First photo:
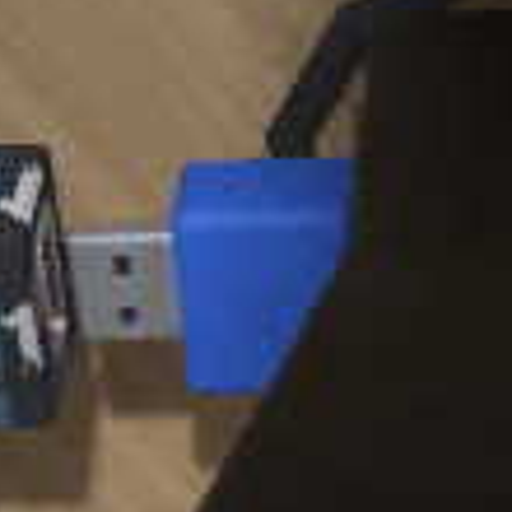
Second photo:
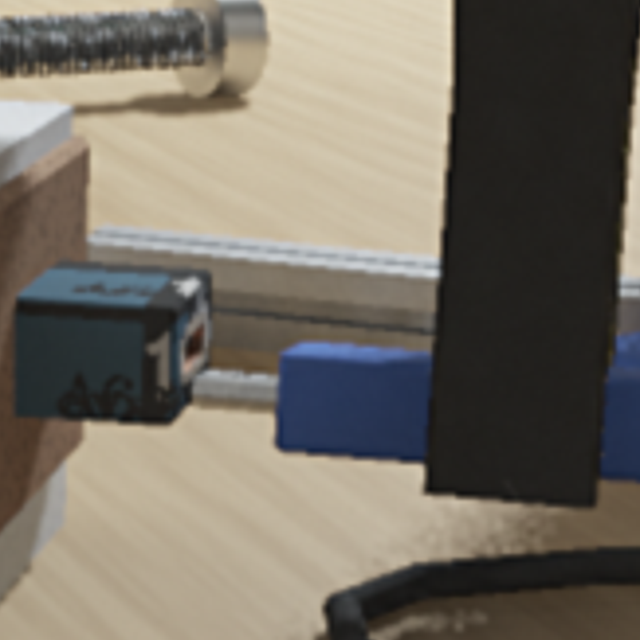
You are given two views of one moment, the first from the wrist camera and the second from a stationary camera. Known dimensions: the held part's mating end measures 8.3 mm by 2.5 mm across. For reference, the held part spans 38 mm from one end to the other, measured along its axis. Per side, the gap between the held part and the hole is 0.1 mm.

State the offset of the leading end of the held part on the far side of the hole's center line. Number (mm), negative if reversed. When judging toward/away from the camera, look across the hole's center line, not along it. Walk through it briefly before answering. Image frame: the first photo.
The first photo: leading end at [75, 281], hole at [52, 287]
The second photo: leading end at [197, 389], hole at [193, 347]
Let g be the gap along the axis, d the offset away from the first photo's camera, and s the offset downward in the first photo
s ≈ -0.4 mm
In the first photo it looks 1.5 mm out along the axis: 0.98 g + 0.2 d = 1.5
In the second photo it looks 3.2 mm across the axis (down is positive): 0.89 d - 0.46 s = 3.2
Solving: g = 0.8 mm, d = 3.4 mm
So: 3.4
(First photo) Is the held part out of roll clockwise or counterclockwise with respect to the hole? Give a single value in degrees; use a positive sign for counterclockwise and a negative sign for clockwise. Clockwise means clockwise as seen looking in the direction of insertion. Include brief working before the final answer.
Across its leading end, its midline runs from [67, 225] to [83, 336]
Matched to the hole, that would run from [66, 231] to [85, 329]
So it's rolled about 9° clockwise
So: -9
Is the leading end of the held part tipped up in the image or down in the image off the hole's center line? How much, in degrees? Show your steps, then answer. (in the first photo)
Leading end at [75, 281]
10 mm back along its center line: [233, 277]
If it were straight, that would be at [234, 283]
The difference has a component of 5.9 px up in the image
At about 15.98 px/mm, that's 5.9 / 15.98 = 0.4 mm
Its back end leans asin(0.4 / 10) = 2° that way, so its leading end points down in the image
So: down, 2 deg
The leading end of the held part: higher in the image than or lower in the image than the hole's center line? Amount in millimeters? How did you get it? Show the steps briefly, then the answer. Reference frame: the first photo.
Leading end at [75, 281], hole at [52, 287]
Gap along the axis ≈ 0.8 mm
Pushed straight in, it lands at [63, 281]
Its miss has a component of 6.0 px up in the image
Scale that way ≈ 16.12 px/mm
Offset = 6.0 / 16.12 = 0.4 mm
So: higher, 0.4 mm
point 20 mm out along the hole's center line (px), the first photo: [378, 290]
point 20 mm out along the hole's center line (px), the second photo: [448, 364]
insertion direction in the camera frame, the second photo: [-0.98, -0.07, 0.19]
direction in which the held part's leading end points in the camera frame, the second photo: [-0.99, -0.08, 0.15]
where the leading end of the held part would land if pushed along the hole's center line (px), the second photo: [187, 388]
